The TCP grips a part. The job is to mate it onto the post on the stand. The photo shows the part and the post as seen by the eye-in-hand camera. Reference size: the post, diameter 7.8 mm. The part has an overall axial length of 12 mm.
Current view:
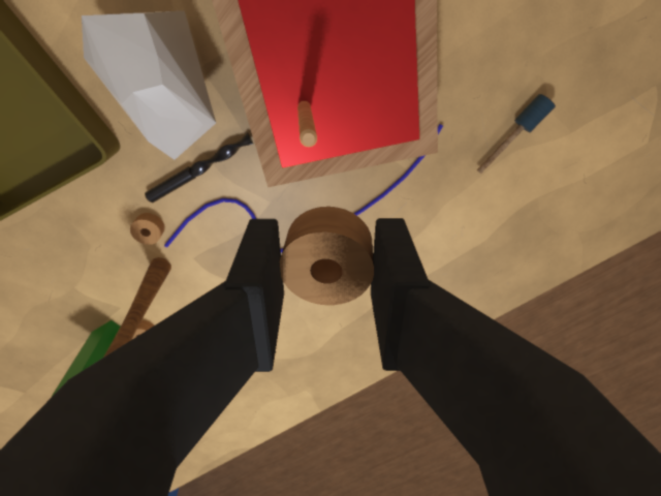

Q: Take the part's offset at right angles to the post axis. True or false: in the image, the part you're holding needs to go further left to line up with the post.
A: True
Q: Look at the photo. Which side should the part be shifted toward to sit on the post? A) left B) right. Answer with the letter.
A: A
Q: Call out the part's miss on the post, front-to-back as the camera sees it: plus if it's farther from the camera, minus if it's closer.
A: +8.3 mm
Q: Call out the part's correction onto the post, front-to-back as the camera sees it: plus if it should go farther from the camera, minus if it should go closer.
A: -8.3 mm
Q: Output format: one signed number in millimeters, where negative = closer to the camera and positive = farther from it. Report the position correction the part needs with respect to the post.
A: -8.3
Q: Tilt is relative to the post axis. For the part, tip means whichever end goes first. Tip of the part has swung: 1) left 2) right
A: 2
